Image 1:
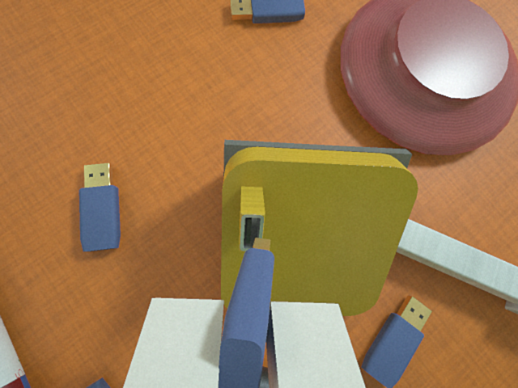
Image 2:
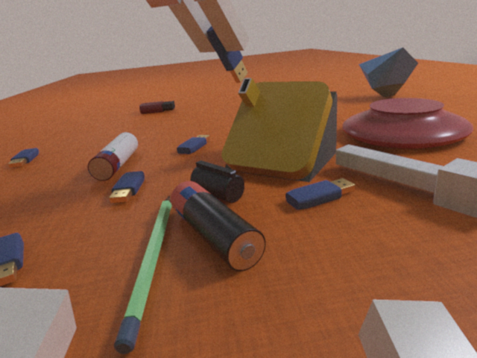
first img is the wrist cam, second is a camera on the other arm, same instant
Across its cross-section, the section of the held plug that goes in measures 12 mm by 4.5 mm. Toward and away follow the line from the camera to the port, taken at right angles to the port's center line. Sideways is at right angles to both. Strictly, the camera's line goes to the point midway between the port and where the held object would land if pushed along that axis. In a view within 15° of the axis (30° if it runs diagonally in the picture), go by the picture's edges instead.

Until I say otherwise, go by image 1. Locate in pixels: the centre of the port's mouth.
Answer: [251, 233]

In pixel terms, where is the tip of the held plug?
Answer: [260, 257]

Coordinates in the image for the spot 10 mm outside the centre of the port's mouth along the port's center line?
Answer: [252, 254]

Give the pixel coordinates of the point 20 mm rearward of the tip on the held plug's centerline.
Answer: [253, 296]

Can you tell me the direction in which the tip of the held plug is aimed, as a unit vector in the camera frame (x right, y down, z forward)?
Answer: [0.09, -0.26, 0.96]

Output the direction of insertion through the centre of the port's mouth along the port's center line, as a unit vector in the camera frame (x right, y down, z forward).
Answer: [-0.04, -0.50, 0.86]

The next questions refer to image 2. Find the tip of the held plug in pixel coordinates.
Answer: [242, 78]

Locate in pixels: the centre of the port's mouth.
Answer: [244, 85]

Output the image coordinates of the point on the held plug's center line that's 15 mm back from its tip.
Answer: [233, 60]

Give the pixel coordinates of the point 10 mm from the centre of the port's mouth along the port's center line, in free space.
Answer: [239, 76]

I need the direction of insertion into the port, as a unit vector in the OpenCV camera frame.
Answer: [0.41, 0.43, 0.80]

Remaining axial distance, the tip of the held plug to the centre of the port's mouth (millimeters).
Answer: 9.6 mm

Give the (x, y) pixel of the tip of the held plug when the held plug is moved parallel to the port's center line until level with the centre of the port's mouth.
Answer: [247, 86]

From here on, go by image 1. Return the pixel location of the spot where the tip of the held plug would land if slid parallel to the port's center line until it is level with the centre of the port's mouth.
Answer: [259, 236]

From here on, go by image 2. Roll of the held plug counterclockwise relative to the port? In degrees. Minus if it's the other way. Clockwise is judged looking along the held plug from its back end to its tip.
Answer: -1.3

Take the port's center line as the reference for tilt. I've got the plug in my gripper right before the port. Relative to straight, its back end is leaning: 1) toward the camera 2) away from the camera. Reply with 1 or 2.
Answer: 2

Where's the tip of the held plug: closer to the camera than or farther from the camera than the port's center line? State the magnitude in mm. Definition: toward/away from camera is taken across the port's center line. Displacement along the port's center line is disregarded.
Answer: 2.6 mm closer
